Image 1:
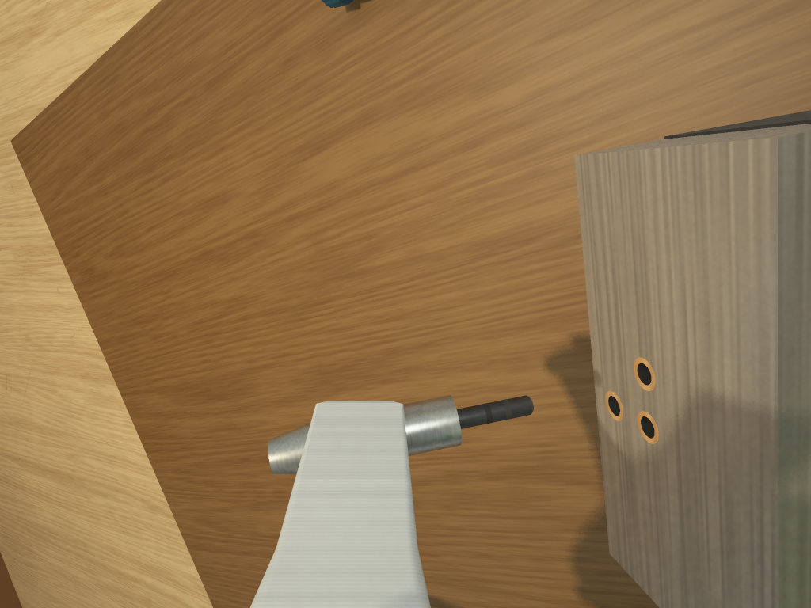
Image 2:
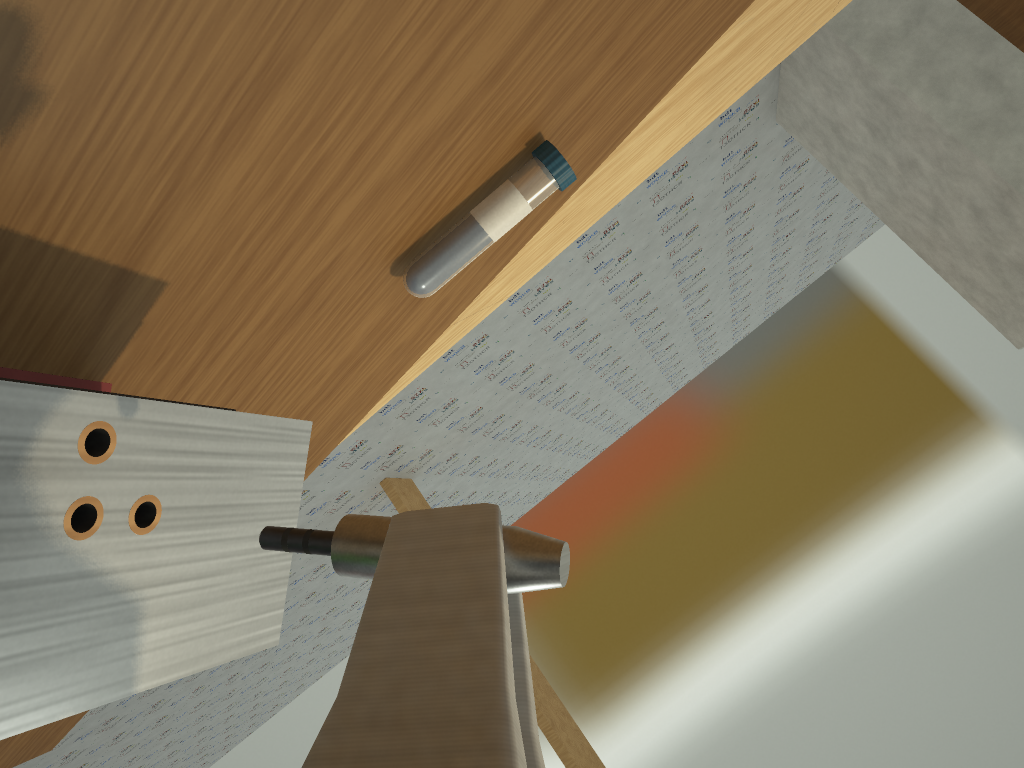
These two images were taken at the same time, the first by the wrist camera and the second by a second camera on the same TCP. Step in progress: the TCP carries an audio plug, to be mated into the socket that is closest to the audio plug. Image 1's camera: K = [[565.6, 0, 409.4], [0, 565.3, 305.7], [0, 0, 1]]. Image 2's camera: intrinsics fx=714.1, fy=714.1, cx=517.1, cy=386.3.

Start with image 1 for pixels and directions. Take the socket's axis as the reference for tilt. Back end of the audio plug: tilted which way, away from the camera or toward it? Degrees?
Away from the camera, 3°
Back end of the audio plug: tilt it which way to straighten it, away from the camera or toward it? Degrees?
Toward the camera, 3°
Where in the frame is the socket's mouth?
(644, 374)
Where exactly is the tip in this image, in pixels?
(531, 404)
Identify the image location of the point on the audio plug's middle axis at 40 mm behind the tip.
(305, 450)
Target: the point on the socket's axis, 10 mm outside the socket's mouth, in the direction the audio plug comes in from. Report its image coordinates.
(596, 387)
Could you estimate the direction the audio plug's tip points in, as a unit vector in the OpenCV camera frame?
[0.98, -0.17, 0.12]
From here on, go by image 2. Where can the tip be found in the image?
(264, 537)
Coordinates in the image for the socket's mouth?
(145, 514)
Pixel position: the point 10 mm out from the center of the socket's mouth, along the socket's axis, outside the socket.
(195, 524)
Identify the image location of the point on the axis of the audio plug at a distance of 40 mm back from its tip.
(522, 560)
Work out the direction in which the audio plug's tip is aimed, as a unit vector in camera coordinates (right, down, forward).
[-0.95, -0.01, 0.30]
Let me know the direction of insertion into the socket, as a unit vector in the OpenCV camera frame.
[-0.94, -0.09, 0.33]
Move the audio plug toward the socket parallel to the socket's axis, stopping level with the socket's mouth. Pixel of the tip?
(145, 514)
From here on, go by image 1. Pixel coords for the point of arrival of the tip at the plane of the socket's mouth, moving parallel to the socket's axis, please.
(644, 373)
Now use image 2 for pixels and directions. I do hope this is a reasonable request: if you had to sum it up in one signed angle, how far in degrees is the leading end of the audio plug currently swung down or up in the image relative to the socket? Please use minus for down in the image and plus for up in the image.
-5°
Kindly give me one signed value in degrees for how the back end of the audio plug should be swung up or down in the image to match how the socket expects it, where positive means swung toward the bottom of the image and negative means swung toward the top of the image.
+5°
